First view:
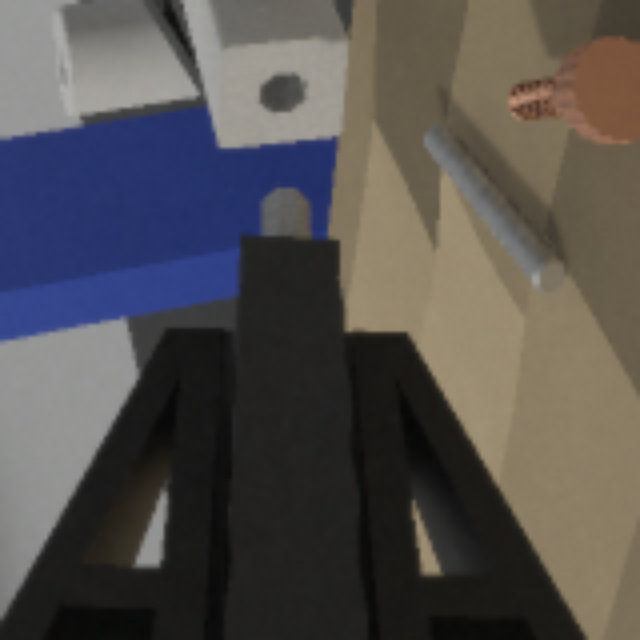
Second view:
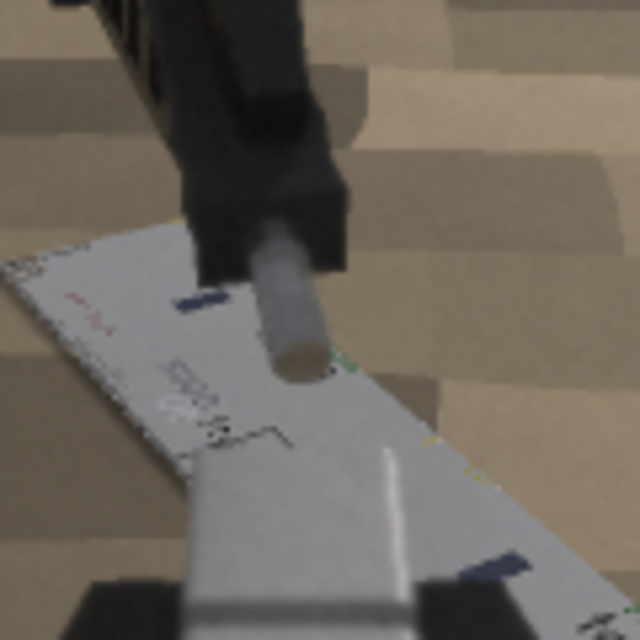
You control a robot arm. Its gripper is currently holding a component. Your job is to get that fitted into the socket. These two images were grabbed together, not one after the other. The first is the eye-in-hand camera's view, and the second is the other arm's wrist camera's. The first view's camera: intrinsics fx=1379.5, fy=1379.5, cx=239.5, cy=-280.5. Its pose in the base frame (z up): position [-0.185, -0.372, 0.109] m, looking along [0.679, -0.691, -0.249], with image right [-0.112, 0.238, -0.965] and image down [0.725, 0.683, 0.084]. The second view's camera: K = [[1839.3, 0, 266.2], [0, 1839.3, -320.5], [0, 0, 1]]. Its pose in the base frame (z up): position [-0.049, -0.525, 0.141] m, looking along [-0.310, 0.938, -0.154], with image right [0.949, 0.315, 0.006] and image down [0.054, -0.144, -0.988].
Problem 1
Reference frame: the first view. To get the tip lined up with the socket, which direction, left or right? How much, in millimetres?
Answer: right, 2.7 mm
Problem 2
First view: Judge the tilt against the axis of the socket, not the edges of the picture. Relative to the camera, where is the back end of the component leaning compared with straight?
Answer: Toward the camera
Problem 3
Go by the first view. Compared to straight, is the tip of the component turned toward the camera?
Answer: No
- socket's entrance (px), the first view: (283, 93)
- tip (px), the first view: (285, 207)
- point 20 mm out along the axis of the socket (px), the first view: (339, 265)
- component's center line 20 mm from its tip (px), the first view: (287, 387)
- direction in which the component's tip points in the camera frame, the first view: [0.03, -0.26, 0.96]
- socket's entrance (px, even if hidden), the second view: (294, 536)
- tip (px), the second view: (302, 362)
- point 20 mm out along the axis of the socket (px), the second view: (290, 334)
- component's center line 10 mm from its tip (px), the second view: (275, 250)
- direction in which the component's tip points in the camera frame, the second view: [0.17, 0.43, -0.89]
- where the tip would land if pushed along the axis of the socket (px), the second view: (307, 496)
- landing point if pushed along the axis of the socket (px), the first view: (254, 102)
